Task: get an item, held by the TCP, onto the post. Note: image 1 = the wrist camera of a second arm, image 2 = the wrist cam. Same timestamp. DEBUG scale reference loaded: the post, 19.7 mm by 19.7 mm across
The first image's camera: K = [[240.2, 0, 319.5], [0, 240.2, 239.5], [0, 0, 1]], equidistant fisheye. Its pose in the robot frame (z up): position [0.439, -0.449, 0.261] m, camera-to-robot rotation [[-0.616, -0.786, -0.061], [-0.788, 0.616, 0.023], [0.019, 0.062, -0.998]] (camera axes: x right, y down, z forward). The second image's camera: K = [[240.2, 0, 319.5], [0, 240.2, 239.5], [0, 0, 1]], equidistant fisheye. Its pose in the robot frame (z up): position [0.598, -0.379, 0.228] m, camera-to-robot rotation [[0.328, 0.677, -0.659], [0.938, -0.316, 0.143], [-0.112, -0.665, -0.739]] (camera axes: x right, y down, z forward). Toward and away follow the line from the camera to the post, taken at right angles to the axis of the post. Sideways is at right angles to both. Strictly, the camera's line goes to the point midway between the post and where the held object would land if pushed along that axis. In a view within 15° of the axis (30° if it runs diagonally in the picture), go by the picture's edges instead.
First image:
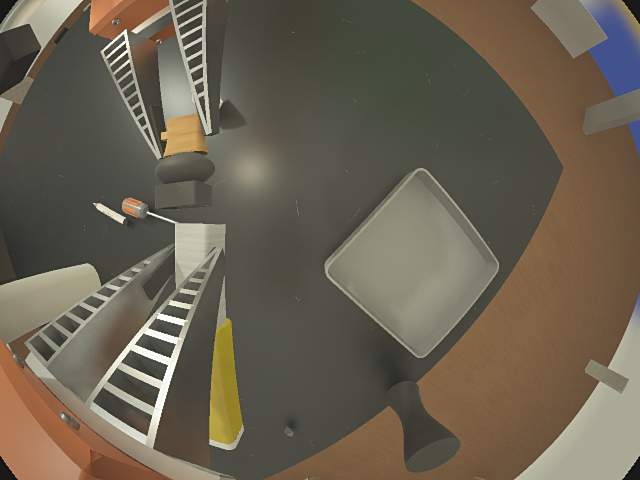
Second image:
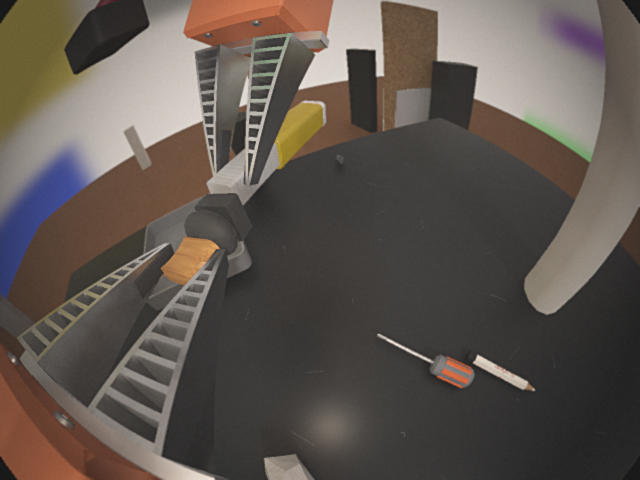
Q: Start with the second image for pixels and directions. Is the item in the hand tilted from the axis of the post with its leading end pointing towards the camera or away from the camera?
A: away

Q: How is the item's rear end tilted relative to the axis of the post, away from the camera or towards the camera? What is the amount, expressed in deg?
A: 6° towards

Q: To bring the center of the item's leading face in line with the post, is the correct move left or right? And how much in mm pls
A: 8.1 mm left

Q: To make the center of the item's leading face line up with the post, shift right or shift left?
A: left

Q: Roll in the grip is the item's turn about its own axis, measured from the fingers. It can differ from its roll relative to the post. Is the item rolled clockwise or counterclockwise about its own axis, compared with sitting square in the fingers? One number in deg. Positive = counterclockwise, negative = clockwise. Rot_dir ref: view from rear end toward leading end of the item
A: 11

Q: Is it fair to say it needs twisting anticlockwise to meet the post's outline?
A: No
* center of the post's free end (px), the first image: [200, 223]
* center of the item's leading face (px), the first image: [184, 207]
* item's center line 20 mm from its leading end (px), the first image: [184, 168]
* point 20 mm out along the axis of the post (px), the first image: [203, 183]
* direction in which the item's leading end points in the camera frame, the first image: [0.03, 0.99, 0.11]
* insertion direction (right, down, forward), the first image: [-0.06, 1.00, 0.06]
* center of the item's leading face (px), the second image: [228, 210]
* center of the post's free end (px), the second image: [222, 197]
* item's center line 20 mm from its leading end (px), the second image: [208, 235]
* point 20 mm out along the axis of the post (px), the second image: [201, 219]
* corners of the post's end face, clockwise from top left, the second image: [205, 181], [230, 186], [239, 212], [215, 206]
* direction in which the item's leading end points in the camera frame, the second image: [0.29, -0.70, 0.65]
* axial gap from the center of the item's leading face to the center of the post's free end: 8.0 mm
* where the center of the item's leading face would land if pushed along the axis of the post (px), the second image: [237, 201]
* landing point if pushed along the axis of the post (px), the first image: [183, 223]

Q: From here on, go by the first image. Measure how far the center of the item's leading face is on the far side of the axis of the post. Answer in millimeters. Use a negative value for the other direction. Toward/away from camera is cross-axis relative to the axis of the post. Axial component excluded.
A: 6.9

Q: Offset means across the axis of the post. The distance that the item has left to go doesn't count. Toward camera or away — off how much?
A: 6.9 mm away from the camera.
